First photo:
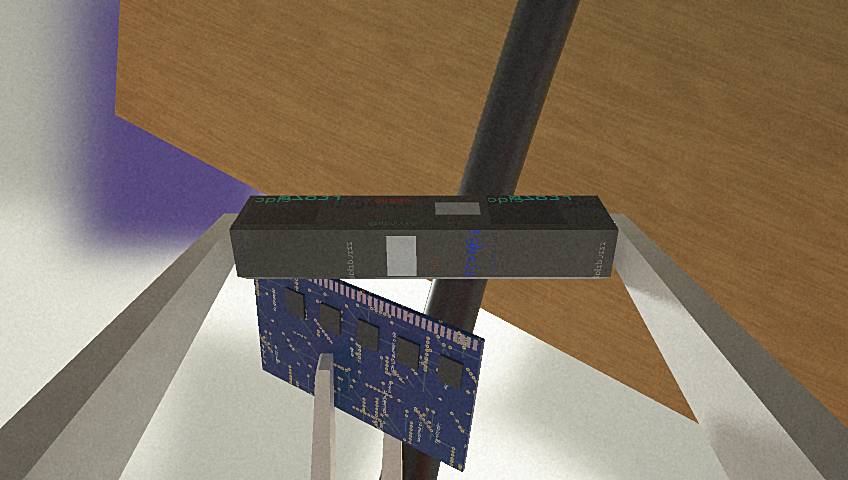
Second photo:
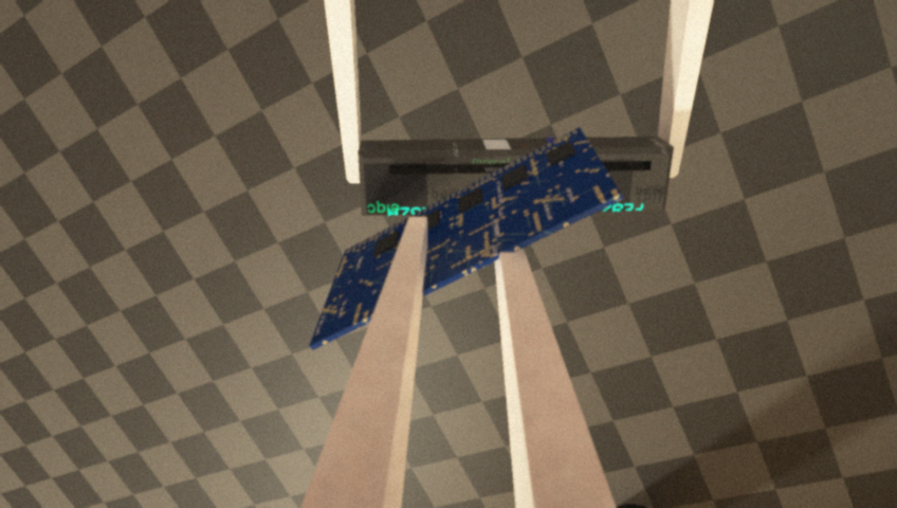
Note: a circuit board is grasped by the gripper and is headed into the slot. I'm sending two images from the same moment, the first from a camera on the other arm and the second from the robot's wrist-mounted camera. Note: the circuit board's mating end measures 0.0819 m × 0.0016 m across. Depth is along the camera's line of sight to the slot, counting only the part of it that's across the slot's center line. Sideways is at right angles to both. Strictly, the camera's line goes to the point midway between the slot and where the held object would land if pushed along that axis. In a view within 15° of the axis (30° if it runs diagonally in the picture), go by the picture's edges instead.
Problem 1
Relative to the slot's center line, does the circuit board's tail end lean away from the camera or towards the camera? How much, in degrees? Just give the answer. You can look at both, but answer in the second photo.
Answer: Away, 1°
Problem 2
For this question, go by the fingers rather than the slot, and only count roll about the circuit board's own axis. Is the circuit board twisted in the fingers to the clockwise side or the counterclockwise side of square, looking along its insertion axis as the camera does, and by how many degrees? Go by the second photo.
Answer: the counterclockwise side, 30 degrees
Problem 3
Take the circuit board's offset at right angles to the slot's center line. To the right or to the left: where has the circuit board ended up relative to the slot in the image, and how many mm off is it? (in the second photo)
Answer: To the left, 21.2 mm
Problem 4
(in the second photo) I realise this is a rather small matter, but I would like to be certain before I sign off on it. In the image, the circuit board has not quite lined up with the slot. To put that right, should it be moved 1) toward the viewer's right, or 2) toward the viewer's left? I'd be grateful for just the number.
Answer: 1
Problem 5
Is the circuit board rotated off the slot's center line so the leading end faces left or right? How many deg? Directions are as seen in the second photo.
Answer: Right, 5°
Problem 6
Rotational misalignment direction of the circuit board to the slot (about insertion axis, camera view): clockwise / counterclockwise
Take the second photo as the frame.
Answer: counterclockwise
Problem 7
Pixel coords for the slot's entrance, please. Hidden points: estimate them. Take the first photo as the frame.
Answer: [428, 271]
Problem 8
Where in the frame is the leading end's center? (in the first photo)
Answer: [357, 287]
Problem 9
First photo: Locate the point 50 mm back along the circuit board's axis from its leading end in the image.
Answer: [356, 408]
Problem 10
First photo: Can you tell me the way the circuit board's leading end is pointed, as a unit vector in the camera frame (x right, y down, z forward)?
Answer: [0.07, -0.85, -0.52]
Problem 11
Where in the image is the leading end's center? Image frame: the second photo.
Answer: [457, 193]
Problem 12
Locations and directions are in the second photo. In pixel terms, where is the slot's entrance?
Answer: [521, 167]
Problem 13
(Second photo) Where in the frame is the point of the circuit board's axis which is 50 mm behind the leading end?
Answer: [456, 270]
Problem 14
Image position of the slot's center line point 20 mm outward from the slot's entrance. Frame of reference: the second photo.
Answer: [531, 187]
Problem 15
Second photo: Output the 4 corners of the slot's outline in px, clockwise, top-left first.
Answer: [390, 164], [650, 160], [649, 170], [390, 174]
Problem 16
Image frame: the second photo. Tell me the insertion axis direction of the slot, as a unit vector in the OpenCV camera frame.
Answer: [-0.05, -0.40, 0.91]
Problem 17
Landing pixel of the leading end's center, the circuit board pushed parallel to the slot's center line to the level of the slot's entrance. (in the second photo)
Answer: [456, 184]
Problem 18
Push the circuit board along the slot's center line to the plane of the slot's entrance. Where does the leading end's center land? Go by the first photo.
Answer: [355, 261]
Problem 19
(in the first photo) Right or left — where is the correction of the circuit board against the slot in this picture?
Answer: Right
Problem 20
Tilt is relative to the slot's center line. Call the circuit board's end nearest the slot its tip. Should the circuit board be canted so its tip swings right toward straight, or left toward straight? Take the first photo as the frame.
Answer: Left
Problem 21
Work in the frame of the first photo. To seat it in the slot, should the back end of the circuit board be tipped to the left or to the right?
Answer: right
